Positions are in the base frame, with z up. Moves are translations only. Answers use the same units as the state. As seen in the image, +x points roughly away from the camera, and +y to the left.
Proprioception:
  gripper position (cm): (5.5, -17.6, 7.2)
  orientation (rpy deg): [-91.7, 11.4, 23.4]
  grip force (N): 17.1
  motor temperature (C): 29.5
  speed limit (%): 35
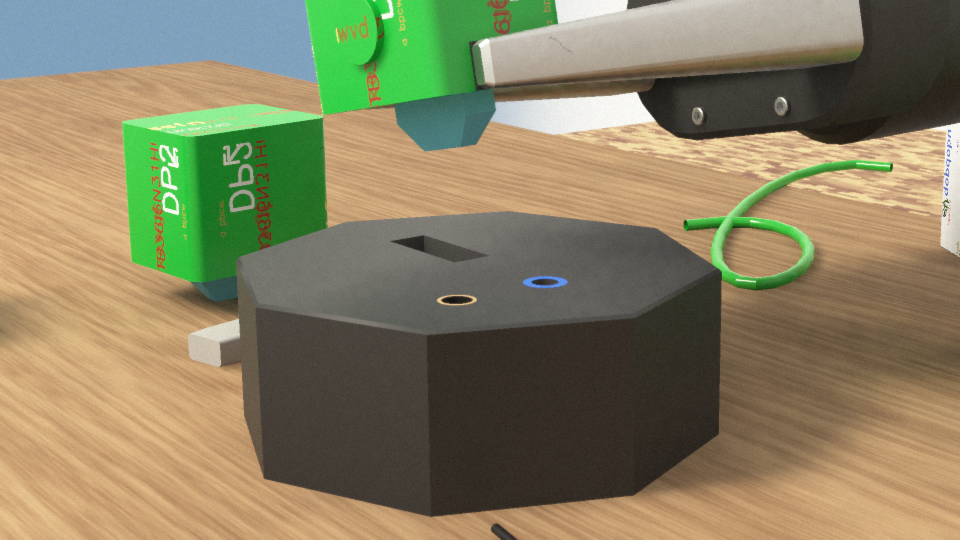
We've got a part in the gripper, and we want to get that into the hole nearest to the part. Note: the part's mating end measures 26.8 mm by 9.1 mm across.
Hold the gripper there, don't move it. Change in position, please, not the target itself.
(0.0, 0.0, 0.0)
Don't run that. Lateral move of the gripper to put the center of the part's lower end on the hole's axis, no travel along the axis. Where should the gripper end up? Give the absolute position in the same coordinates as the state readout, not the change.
(5.4, -17.3, 7.2)
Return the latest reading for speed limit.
35%
